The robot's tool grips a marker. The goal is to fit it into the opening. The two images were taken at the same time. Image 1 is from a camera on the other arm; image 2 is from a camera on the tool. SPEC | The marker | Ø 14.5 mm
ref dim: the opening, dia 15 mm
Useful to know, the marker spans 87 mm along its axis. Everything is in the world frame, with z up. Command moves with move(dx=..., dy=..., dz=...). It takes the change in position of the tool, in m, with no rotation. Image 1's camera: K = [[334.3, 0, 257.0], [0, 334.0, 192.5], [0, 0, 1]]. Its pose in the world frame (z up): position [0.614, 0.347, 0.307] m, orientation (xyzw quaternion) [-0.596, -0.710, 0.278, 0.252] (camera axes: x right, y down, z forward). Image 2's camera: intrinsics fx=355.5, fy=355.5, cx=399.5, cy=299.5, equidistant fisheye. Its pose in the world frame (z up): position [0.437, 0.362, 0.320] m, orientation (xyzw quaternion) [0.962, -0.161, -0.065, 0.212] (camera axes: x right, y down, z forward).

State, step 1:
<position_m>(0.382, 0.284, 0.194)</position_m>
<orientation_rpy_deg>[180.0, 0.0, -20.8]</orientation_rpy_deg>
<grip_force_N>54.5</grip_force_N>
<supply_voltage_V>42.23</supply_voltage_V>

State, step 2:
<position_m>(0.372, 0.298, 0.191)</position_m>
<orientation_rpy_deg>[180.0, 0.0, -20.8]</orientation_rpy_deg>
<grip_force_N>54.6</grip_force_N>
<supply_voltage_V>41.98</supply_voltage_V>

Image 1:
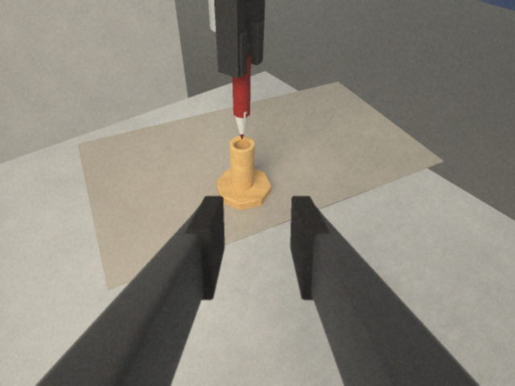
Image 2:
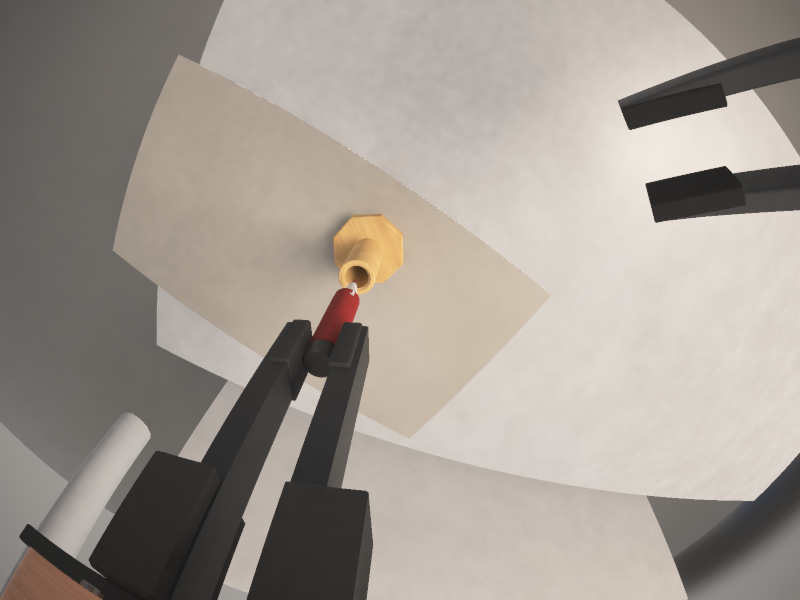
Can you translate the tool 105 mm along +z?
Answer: move(dx=0.000, dy=0.000, dz=0.105)
